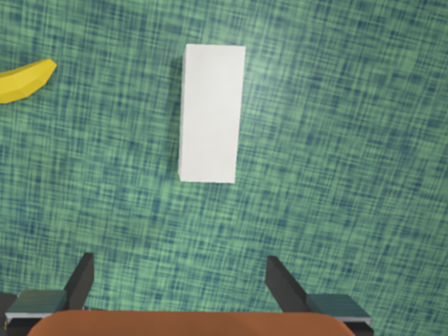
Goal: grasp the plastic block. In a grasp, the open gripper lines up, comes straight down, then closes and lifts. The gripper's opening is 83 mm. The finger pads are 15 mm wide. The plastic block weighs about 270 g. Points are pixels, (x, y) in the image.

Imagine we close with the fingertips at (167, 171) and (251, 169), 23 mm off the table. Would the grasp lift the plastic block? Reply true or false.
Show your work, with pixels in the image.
Way in: clear.
The fingers overlap it by 31 mm from their tips.
Width at the pads: 48 mm
Once gripped, the pads press on it head-on.
Weight: about 270 g
Center of mass: (207, 117), 54 mm horizontally from the middle of where it's gripped
The pads can hold that.
Answer: true
